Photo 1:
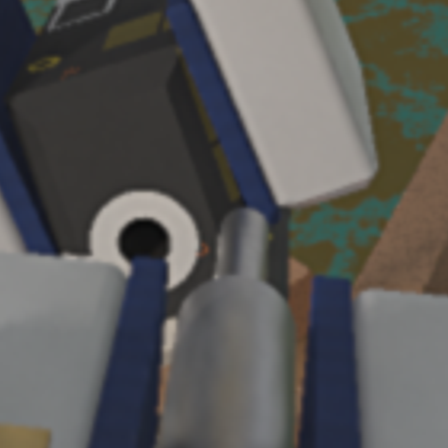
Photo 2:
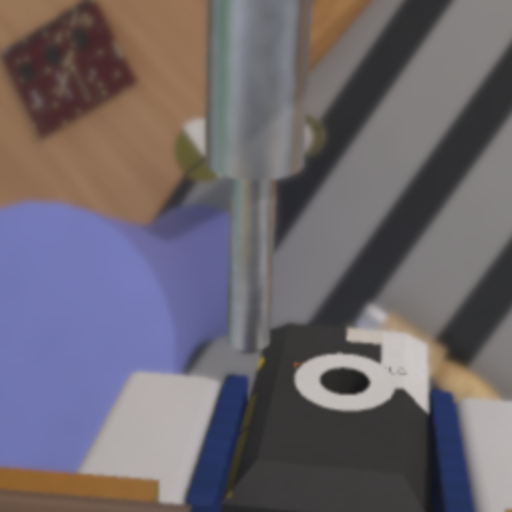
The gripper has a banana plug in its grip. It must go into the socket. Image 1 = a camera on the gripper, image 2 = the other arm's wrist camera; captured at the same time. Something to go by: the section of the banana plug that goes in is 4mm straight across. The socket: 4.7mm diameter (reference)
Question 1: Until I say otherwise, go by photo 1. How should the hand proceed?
Move the banana plug 8 mm left and 4 mm to the far side. Then push it straight in.
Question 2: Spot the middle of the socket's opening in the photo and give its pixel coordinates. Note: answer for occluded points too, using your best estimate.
[144, 242]
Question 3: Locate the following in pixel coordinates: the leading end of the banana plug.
[245, 227]
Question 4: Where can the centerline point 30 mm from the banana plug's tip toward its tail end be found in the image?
[228, 420]
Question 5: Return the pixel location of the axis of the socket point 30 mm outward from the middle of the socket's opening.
[100, 433]
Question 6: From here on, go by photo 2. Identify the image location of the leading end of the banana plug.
[248, 345]
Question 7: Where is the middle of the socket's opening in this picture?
[344, 381]
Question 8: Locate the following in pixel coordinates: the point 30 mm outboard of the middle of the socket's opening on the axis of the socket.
[365, 65]
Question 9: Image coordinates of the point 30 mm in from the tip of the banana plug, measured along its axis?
[258, 27]
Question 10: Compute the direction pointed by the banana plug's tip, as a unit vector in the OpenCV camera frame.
[-0.05, 0.96, 0.29]
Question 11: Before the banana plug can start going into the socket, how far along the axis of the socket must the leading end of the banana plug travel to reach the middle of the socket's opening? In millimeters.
3 mm
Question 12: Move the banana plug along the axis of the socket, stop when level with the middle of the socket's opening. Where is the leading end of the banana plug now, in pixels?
[247, 370]
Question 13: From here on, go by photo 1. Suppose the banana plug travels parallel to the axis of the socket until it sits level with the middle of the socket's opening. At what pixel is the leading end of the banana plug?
[246, 215]
